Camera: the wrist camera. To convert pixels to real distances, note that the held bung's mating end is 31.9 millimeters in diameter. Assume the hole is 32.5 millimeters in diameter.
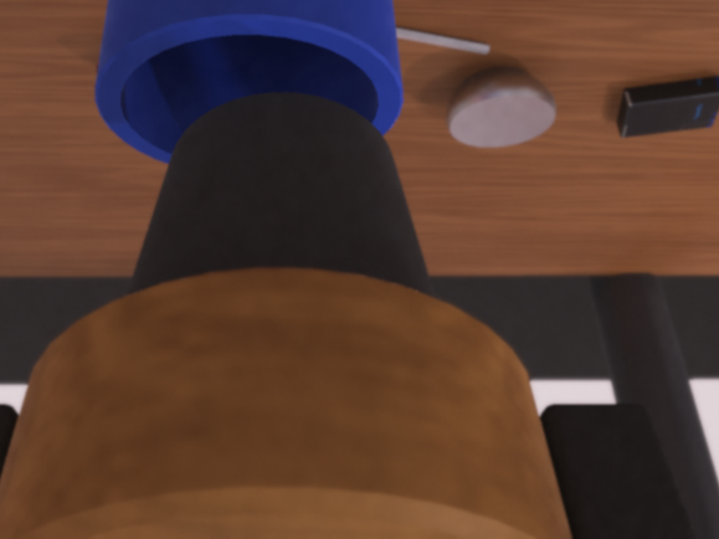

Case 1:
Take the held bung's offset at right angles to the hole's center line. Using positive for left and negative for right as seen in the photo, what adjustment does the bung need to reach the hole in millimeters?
+4.0 mm
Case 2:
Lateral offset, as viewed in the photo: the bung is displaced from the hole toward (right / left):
Right
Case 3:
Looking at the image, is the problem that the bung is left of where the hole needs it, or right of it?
It's right of it.
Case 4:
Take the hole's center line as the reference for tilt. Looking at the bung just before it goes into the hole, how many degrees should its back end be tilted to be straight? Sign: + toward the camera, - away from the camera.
-19°
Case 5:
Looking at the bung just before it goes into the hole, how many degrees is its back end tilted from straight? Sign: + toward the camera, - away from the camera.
+19°
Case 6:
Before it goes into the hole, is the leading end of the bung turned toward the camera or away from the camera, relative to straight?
away
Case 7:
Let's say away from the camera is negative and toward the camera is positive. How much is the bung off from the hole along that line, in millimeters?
-0.7 mm
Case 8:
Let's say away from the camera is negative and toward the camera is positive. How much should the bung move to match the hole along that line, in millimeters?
+0.7 mm
